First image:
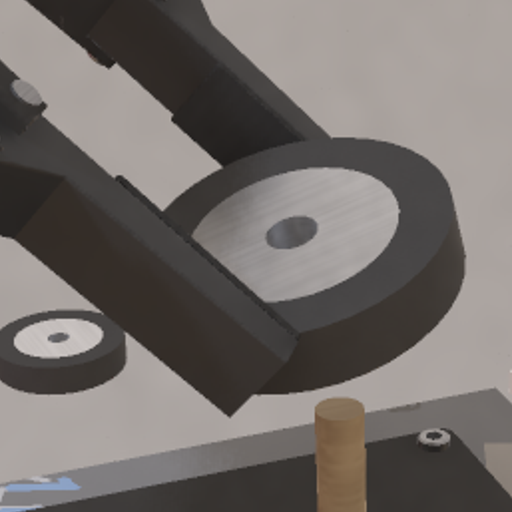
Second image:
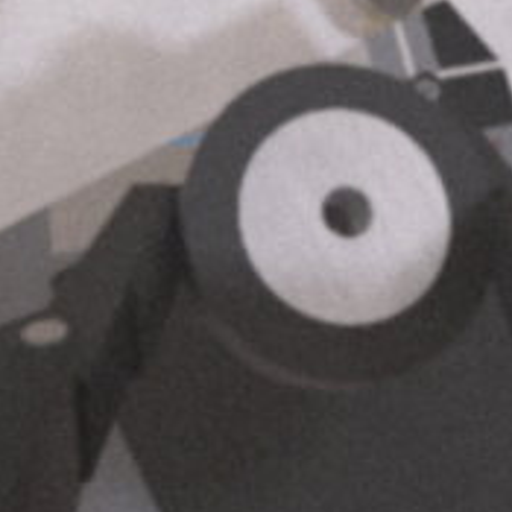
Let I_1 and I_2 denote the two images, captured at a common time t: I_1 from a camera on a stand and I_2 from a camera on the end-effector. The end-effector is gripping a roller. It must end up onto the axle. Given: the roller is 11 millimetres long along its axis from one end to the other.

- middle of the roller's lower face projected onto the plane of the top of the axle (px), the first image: (313, 406)
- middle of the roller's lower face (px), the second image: (328, 230)
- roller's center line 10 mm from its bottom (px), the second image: (344, 214)
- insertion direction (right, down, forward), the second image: [-0.02, 0.54, 0.84]

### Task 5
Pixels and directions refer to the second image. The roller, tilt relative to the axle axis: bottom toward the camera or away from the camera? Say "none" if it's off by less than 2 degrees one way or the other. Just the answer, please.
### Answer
away

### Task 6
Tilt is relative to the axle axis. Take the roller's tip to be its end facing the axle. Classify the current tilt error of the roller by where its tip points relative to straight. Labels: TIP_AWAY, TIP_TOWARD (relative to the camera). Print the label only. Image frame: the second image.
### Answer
TIP_AWAY
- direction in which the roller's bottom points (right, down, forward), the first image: [0.25, 0.72, 0.64]
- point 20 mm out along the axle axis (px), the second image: (328, 205)
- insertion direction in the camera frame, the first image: [0.05, 0.87, 0.48]
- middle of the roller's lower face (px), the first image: (309, 291)

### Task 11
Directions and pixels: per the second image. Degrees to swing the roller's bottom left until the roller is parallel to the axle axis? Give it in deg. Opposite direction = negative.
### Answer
-15
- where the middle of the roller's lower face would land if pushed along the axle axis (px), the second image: (328, 273)
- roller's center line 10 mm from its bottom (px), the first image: (293, 239)
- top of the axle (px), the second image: (328, 251)
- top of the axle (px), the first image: (339, 408)

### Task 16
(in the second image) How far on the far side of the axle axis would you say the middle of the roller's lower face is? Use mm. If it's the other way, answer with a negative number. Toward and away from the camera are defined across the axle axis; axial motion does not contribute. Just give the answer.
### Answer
-4.2
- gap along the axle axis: 20.0 mm
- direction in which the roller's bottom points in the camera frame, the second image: [-0.27, 0.40, 0.88]

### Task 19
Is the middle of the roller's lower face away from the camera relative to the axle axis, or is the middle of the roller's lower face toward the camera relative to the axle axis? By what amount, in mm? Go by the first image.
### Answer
away, 1.0 mm

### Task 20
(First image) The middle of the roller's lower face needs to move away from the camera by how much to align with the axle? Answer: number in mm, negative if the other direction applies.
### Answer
-1.0
